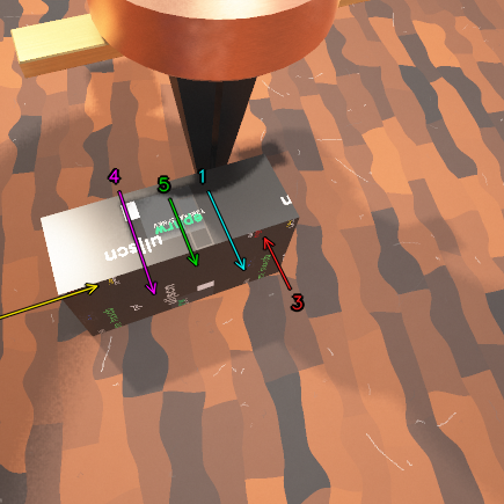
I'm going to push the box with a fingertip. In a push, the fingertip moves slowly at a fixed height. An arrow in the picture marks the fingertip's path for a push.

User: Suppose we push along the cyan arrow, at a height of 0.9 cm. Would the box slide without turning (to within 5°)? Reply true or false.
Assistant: false
